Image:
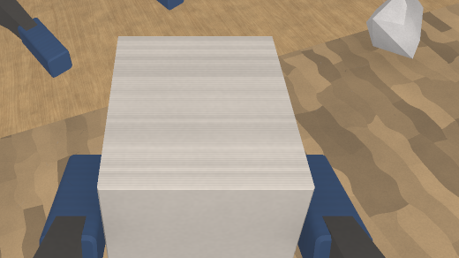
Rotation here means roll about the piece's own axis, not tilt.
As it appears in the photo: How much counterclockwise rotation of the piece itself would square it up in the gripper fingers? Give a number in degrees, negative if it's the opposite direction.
0
